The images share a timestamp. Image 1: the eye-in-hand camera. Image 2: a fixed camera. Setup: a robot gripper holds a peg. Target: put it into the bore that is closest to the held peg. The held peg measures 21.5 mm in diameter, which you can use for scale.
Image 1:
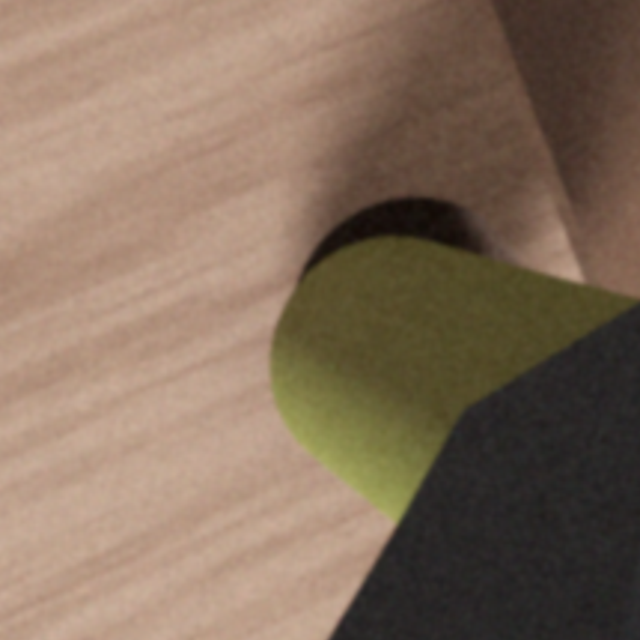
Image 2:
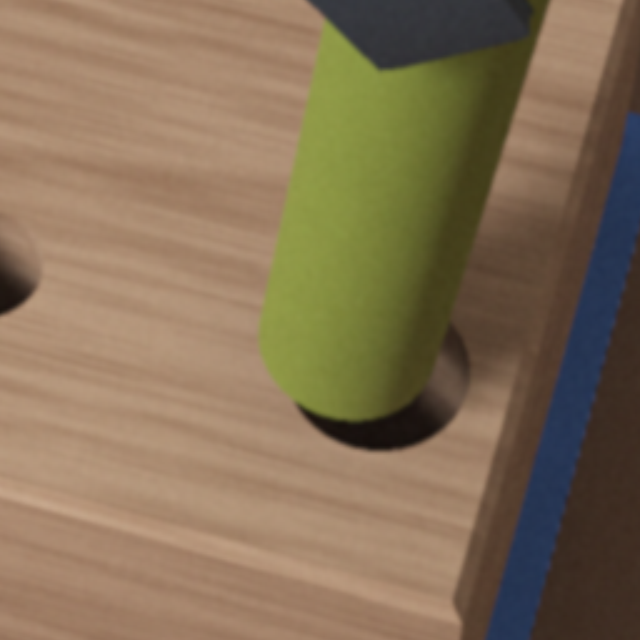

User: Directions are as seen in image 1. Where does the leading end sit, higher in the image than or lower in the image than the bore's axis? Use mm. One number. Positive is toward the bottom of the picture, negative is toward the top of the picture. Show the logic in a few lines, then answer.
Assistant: Leading end at [386, 355], bore at [412, 316]
Gap along the axis ≈ 5.2 mm
Pushed straight in, it lands at [377, 344]
Its miss has a component of 26.1 px toward the bottom of the picture
Scale that way ≈ 10.75 px/mm
Offset = 26.1 / 10.75 = 2.4 mm
Final answer: 2.4

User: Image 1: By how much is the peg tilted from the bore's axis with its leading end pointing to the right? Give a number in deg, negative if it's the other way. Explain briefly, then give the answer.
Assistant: Leading end at [386, 355]
20 mm back along its center line: [443, 384]
If it were straight, that would be at [424, 402]
The difference has a component of 19.0 px to the right
At about 12.32 px/mm, that's 19.0 / 12.32 = 1.5 mm
Its back end leans asin(1.5 / 20) = 4° that way, so its leading end points to the left
Final answer: -4

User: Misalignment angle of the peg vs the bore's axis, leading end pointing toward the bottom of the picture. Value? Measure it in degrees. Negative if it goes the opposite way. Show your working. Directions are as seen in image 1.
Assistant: Leading end at [386, 355]
20 mm back along its center line: [443, 384]
If it were straight, that would be at [424, 402]
The difference has a component of 16.3 px toward the top of the picture
At about 12.24 px/mm, that's 16.3 / 12.24 = 1.3 mm
Its back end leans asin(1.3 / 20) = 4° that way, so its leading end points toward the bottom of the picture
Final answer: 4
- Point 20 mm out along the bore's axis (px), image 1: [452, 357]
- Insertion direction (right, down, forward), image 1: [-0.33, -0.05, 0.94]
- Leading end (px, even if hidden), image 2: [345, 347]
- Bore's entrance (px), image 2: [378, 369]
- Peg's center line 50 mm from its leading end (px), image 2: [406, 118]
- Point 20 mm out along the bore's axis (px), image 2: [384, 285]
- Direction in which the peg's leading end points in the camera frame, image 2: [-0.08, 0.55, 0.83]
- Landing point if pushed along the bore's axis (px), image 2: [344, 368]
